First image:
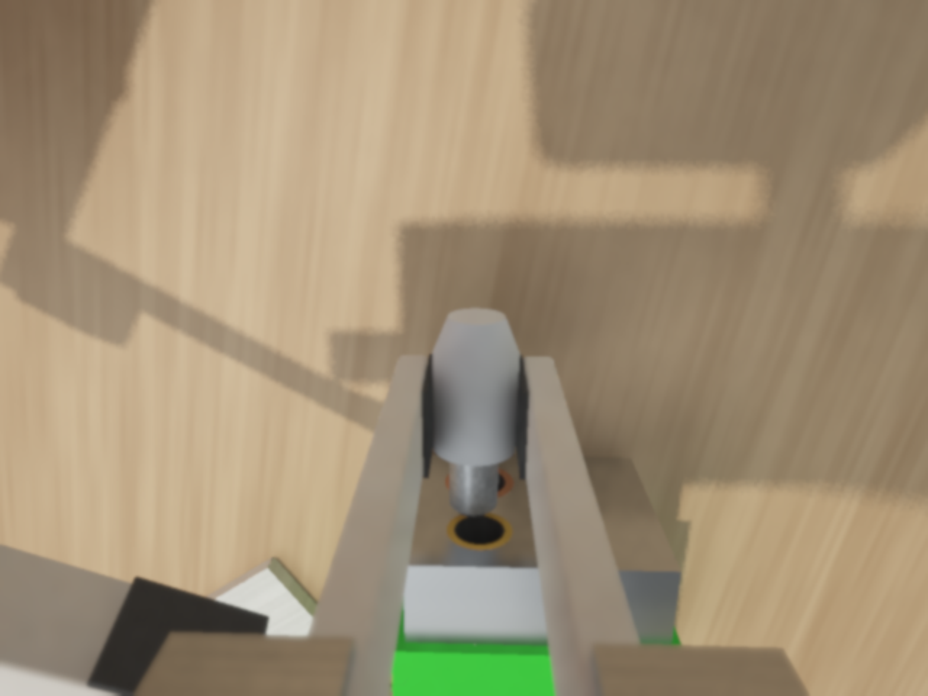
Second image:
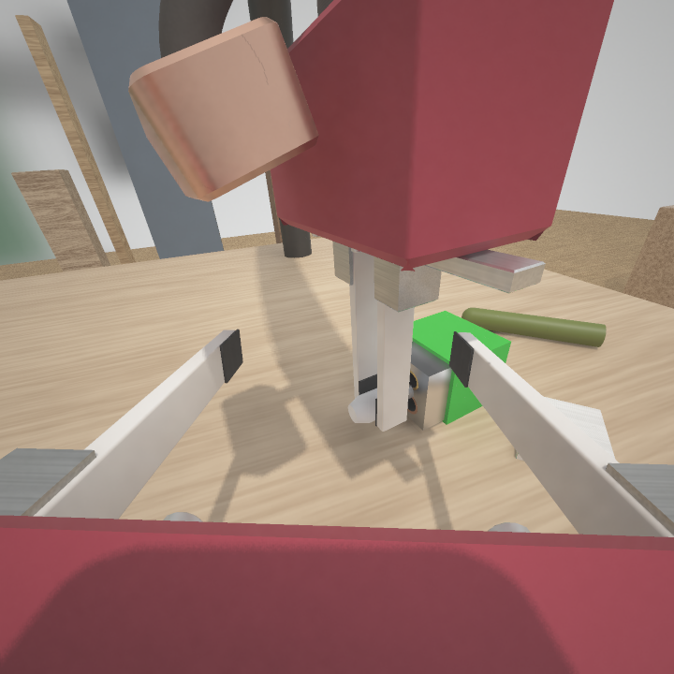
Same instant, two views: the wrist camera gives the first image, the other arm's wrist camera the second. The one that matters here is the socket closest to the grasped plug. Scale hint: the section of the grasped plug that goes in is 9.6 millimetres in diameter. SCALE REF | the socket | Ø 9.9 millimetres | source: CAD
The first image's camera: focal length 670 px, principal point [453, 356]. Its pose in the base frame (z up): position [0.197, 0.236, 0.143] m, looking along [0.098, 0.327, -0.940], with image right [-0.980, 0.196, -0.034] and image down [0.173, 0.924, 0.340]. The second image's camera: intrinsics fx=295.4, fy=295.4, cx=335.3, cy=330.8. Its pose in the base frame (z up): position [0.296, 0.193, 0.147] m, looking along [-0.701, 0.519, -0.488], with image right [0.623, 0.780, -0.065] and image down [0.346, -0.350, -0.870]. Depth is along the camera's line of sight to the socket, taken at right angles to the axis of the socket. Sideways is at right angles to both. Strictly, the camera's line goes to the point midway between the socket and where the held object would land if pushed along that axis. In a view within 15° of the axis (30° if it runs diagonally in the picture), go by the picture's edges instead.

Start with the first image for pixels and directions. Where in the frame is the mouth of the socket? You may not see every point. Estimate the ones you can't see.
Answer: [479, 530]

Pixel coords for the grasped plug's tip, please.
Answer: [473, 507]

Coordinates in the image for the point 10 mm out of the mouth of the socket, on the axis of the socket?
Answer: [480, 484]

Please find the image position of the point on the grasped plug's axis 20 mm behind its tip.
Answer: [474, 417]

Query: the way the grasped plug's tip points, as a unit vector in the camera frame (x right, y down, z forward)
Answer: [-0.01, 0.94, 0.34]

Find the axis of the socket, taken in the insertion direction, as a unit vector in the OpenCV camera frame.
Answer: [0.00, 0.94, 0.34]

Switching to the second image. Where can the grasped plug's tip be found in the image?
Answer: [410, 389]

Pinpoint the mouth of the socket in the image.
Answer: [411, 379]

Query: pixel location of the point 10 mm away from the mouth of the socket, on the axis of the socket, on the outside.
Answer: [397, 385]

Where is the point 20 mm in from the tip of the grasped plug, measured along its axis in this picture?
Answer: [382, 401]

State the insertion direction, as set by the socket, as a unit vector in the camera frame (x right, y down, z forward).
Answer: [0.89, -0.28, 0.37]

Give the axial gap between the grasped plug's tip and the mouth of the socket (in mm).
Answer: 1.3

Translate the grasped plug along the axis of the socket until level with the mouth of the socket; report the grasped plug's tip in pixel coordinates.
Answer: [412, 388]

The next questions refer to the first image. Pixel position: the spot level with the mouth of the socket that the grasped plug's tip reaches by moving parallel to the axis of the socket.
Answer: [473, 513]

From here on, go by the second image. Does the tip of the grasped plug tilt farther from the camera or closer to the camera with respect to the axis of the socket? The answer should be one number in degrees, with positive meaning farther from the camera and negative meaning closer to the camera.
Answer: -0.3

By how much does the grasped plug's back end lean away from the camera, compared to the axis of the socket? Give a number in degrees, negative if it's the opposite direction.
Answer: 0.3

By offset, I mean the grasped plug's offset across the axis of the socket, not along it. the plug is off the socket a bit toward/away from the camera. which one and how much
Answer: away, 3.3 mm

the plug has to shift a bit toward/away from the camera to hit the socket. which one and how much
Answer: toward, 3.3 mm

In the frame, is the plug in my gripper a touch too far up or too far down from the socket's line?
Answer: down

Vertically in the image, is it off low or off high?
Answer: Low

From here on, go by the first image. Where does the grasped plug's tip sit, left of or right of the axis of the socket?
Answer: Left

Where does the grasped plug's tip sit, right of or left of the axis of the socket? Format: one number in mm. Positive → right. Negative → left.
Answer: -1.3
